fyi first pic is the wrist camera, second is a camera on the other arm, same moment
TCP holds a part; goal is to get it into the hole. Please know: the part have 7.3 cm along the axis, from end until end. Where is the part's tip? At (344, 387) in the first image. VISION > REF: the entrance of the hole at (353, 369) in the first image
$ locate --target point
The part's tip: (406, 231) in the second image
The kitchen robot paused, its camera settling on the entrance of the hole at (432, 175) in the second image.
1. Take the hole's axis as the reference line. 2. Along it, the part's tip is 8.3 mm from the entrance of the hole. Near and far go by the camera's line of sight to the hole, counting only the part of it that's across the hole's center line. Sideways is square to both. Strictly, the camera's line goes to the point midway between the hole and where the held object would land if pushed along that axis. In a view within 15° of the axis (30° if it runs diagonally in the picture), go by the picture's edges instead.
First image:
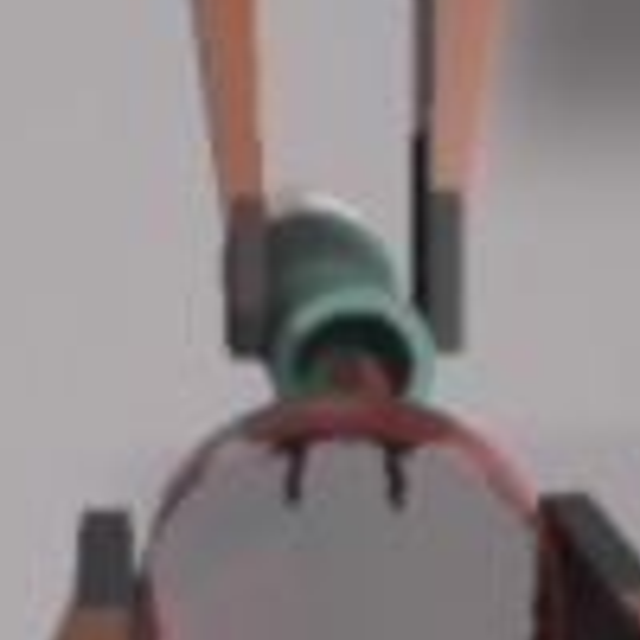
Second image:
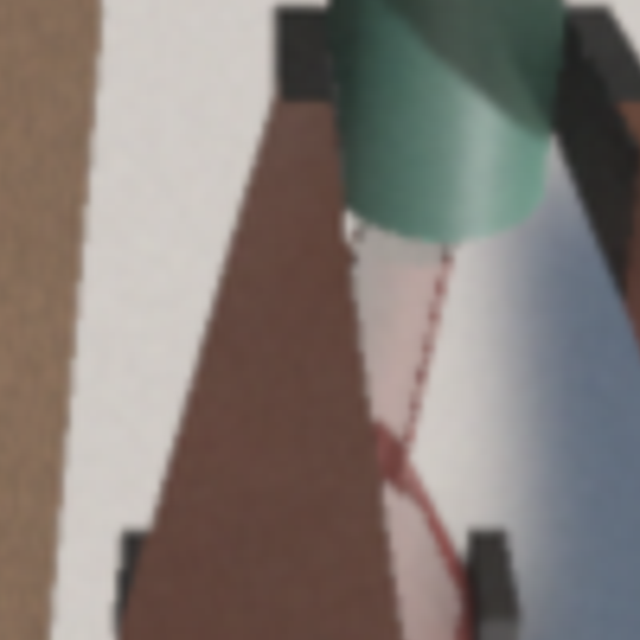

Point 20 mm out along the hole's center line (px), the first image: (374, 406)
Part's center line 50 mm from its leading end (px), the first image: (343, 529)
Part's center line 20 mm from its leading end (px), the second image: (375, 356)
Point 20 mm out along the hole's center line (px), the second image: (423, 313)
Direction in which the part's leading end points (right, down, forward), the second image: [0.13, -0.84, -0.53]
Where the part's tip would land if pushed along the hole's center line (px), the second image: (410, 172)
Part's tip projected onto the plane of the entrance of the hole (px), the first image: (337, 373)

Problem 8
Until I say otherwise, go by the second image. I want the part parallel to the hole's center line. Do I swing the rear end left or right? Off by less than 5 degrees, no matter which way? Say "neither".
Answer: Right

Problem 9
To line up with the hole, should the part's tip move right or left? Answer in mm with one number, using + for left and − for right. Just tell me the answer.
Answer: -2.5

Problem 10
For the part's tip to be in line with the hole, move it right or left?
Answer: Right

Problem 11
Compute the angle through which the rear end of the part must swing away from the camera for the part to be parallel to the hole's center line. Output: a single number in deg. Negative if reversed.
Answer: -2
